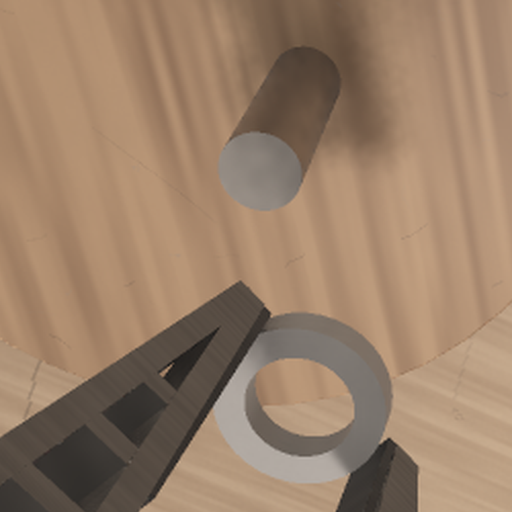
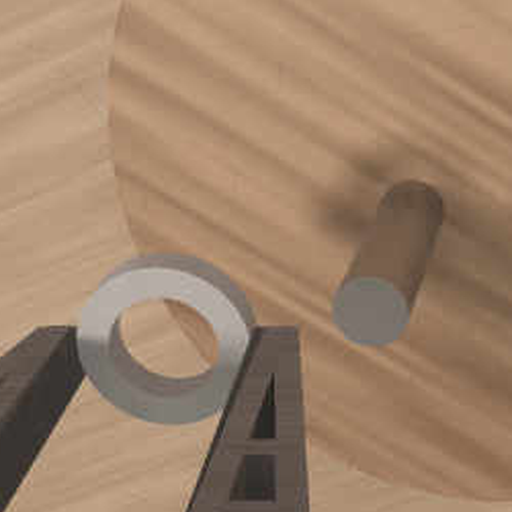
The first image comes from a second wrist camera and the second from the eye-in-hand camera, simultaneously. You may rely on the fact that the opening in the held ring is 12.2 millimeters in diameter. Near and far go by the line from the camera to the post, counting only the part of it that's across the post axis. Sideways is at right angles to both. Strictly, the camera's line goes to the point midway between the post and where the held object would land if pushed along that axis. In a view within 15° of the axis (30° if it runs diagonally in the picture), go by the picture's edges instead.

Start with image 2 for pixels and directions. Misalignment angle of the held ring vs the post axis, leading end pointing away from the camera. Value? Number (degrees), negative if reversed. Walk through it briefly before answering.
If it were straight, the held ring would be seen about 31° from end-on
It's seen about 28° from end-on
Its rear end leans 31 - 28 = 3° towards the camera, so its leading end points away from the camera
Final answer: 3
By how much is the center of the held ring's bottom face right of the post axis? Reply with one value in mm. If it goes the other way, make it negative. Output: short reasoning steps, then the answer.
Leading end at [173, 330], post at [370, 312]
Gap along the axis ≈ 20.5 mm
Pushed straight on, it lands at [222, 262]
Its miss has a component of 154.0 px left
Scale that way ≈ 7.92 px/mm
Offset = 154.0 / 7.92 = 19.4 mm
Final answer: -19.4
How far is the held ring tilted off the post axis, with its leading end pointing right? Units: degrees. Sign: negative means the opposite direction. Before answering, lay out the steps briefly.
Leading end at [173, 330]
10 mm back along its center line: [153, 369]
If it were straight, that would be at [145, 369]
The difference has a component of 7.4 px right
At about 9.57 px/mm, that's 7.4 / 9.57 = 0.8 mm
Its rear end leans asin(0.8 / 10) = 5° that way, so its leading end points left
Final answer: -5
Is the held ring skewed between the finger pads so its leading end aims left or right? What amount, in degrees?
0 degrees
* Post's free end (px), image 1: [260, 172]
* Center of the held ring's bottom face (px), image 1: [309, 389]
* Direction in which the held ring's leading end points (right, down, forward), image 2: [0.00, -0.43, 0.90]
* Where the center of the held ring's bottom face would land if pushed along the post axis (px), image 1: [331, 310]
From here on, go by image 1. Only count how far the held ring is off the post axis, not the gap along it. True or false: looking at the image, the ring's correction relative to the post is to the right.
False
